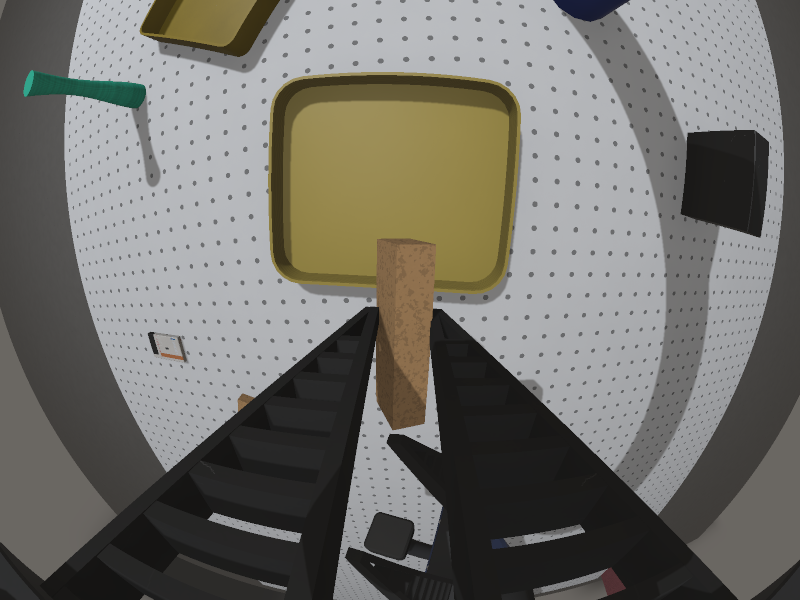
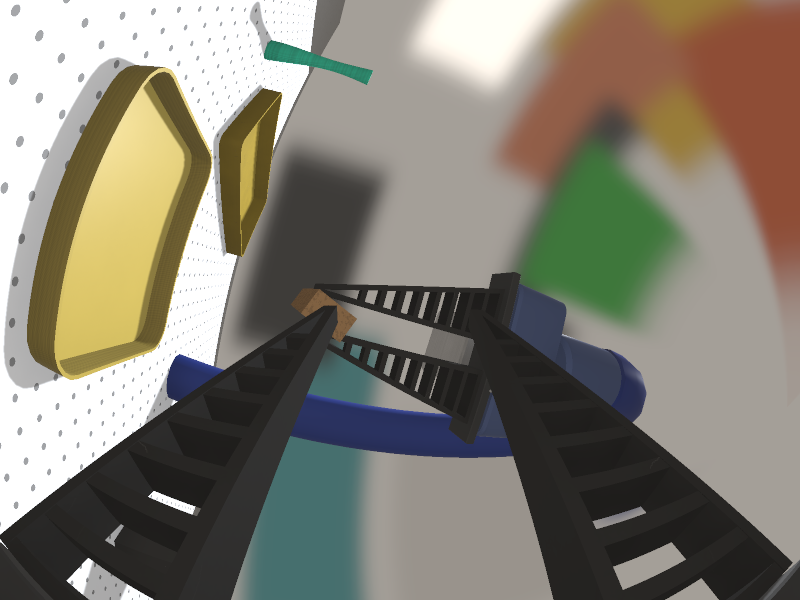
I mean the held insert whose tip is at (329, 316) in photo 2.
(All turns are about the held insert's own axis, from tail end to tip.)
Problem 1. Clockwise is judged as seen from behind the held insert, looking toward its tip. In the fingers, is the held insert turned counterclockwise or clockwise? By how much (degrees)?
Counterclockwise, 21 deg
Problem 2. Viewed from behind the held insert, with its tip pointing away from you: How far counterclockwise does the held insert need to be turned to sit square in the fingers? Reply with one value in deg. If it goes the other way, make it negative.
-21
